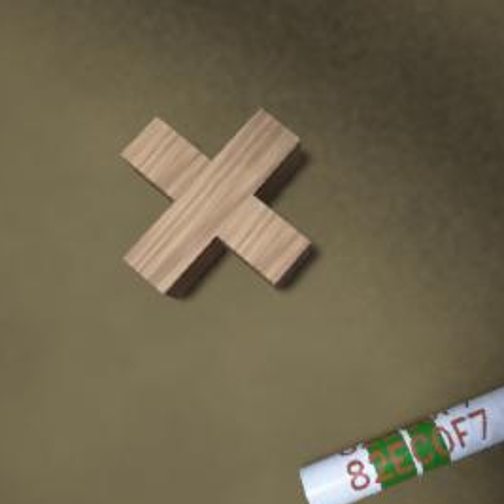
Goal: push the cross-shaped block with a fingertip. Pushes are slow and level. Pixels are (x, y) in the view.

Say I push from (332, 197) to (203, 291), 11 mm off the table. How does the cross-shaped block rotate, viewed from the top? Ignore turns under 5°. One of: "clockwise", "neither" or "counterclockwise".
clockwise
